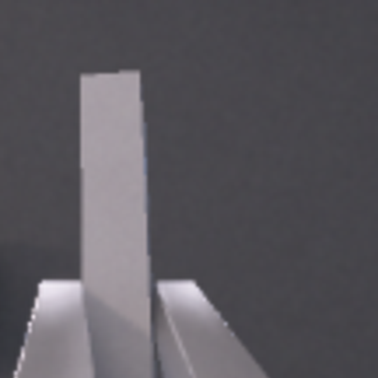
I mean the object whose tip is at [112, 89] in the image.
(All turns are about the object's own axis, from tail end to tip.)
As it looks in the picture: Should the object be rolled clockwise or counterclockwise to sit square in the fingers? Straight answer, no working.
clockwise
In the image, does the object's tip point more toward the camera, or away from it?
away
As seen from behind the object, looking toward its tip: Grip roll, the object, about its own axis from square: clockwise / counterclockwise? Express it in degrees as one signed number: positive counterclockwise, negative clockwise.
10
